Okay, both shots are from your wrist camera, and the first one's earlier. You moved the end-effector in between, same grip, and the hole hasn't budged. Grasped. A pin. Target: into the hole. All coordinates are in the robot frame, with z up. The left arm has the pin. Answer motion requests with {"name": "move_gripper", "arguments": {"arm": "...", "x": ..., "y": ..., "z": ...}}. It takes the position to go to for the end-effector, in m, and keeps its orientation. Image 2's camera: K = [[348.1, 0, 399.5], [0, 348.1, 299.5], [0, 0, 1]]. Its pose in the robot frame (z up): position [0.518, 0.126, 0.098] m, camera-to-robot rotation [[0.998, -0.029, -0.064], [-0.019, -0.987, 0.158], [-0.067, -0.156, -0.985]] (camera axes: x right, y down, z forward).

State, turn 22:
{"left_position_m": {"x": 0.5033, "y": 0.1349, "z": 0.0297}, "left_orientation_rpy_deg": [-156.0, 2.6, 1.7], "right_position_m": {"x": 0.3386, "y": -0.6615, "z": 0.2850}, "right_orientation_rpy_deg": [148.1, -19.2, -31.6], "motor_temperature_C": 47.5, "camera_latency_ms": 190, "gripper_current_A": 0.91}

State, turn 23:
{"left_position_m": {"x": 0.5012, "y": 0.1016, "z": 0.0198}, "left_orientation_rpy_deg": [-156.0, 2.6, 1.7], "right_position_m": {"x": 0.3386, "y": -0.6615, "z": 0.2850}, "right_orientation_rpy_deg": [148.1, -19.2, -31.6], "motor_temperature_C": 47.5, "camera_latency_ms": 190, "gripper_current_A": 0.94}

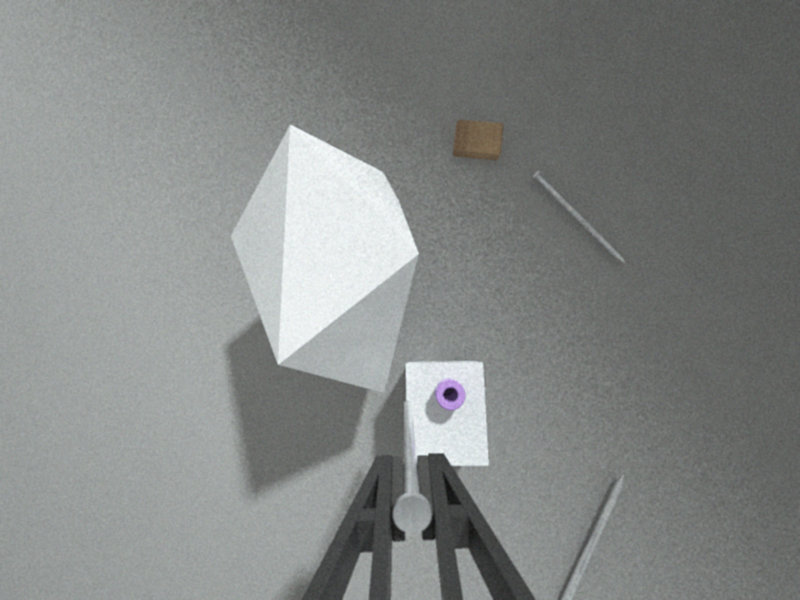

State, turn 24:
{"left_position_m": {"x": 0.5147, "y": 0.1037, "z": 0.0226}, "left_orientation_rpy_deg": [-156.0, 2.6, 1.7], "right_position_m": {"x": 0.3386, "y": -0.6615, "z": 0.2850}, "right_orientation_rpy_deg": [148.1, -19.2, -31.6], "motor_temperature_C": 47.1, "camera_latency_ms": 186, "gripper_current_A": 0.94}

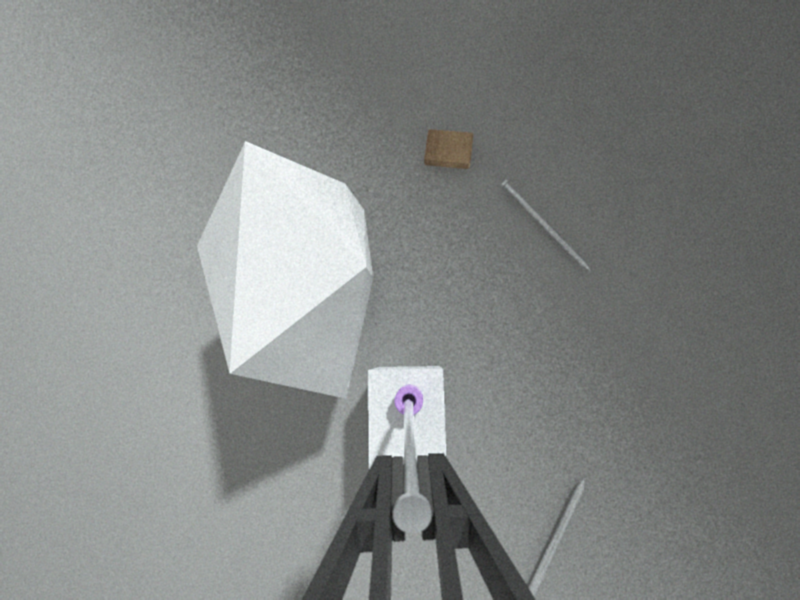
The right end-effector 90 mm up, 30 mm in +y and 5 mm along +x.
{"name": "move_gripper", "arguments": {"arm": "right", "x": 0.3436, "y": -0.6315, "z": 0.3750}}

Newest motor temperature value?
47.1 C

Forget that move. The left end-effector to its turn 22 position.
{"name": "move_gripper", "arguments": {"arm": "left", "x": 0.5033, "y": 0.1349, "z": 0.0297}}

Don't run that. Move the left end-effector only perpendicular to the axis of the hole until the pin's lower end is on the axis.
{"name": "move_gripper", "arguments": {"arm": "left", "x": 0.5147, "y": 0.1030, "z": 0.0226}}
